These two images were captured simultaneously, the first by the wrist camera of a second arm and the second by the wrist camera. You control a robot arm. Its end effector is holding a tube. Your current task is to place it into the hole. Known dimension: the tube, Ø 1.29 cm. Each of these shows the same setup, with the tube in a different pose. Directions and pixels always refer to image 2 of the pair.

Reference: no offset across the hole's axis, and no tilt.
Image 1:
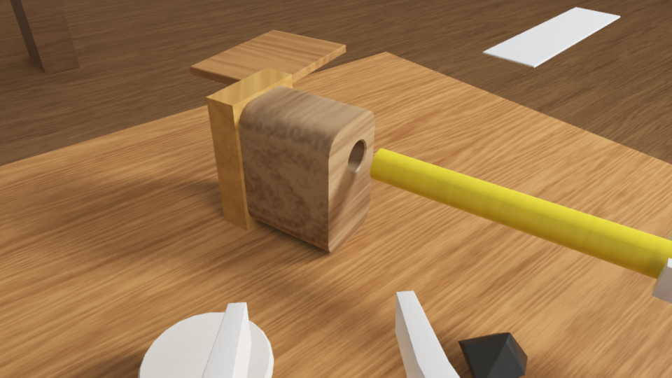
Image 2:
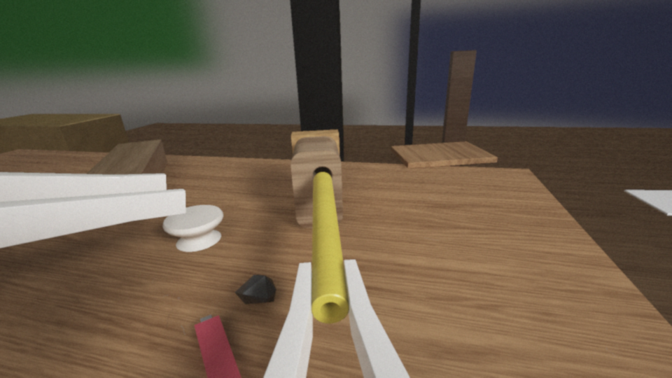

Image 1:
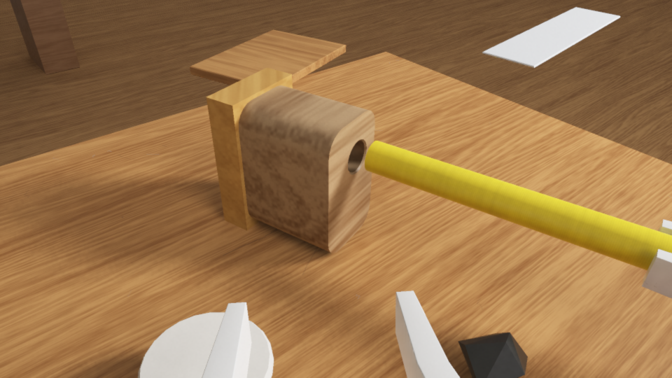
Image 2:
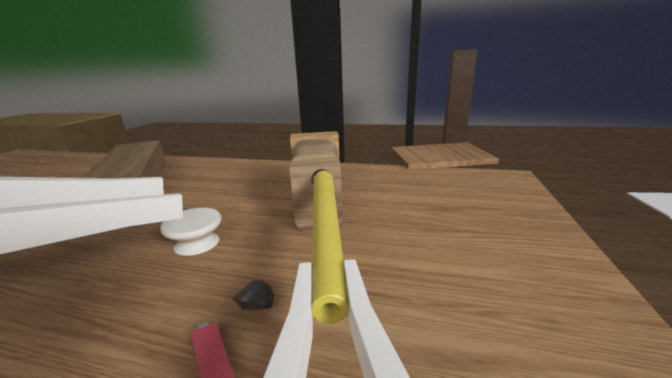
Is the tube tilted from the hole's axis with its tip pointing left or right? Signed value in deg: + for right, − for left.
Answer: 0
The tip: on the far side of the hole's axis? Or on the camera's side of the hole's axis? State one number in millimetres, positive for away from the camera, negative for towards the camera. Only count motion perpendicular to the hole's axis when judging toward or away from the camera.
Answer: -2.0

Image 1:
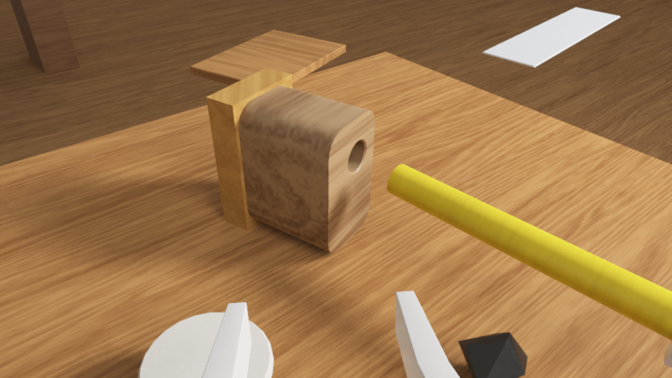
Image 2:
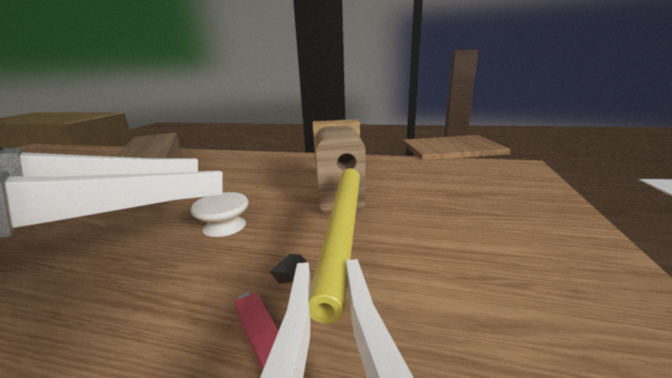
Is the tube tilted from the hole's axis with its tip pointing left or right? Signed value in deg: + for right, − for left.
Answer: +10
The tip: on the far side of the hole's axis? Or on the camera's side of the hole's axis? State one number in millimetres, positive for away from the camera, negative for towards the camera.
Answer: +4.6
